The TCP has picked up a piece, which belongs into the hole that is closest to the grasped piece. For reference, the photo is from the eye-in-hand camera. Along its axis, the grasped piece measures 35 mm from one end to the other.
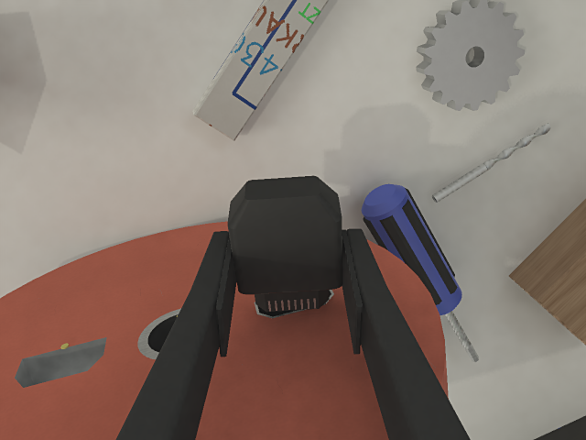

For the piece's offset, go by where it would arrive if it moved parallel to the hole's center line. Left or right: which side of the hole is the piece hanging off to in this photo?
left
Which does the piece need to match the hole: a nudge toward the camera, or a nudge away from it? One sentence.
It needs a nudge away from the camera.
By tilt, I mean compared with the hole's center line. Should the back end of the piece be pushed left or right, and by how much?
Left, 5°
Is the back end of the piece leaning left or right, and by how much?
Right, 5°
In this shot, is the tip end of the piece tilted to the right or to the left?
It's tilted to the left.
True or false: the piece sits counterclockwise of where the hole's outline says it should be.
False.
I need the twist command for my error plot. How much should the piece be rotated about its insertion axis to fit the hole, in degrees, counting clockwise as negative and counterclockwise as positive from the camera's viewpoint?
12°
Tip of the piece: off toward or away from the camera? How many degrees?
Away, 11°
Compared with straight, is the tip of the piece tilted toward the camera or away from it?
The tip is tilted 11° away from the camera.
